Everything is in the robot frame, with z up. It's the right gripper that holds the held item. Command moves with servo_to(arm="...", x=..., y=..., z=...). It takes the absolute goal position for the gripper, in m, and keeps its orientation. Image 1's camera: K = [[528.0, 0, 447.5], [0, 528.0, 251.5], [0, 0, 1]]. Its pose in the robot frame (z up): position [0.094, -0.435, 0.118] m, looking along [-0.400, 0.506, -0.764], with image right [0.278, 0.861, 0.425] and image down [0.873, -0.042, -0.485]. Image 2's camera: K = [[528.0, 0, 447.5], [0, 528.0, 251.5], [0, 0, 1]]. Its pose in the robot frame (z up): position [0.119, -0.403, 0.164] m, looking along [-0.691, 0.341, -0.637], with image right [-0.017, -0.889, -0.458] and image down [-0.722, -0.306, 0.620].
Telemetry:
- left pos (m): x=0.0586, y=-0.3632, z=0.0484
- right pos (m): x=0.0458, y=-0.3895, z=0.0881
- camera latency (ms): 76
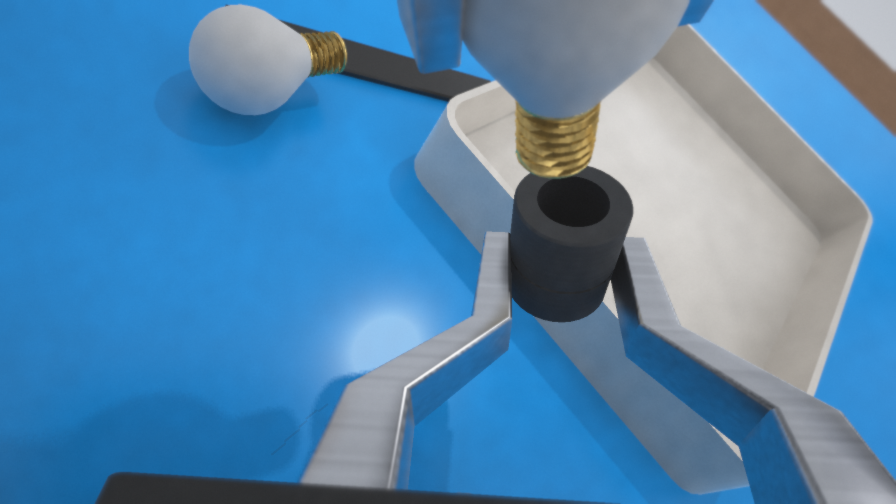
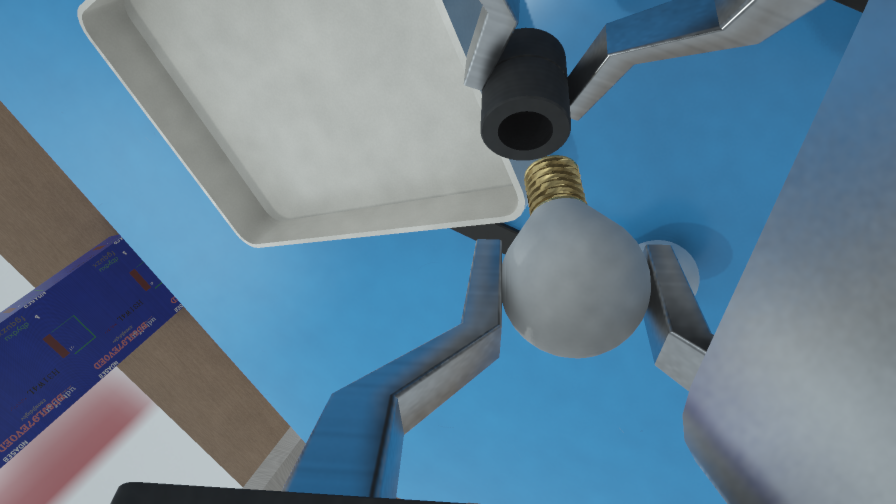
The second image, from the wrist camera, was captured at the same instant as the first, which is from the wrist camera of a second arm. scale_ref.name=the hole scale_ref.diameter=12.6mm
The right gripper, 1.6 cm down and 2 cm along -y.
servo_to(arm="right", x=0.0458, y=-0.4095, z=0.0721)
